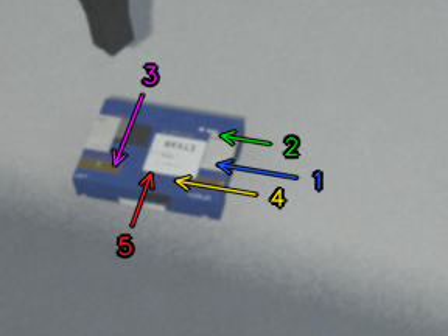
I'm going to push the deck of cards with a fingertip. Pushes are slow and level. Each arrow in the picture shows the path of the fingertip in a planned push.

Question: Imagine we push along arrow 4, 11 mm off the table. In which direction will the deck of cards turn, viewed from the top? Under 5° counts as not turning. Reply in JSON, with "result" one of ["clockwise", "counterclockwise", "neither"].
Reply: {"result": "clockwise"}
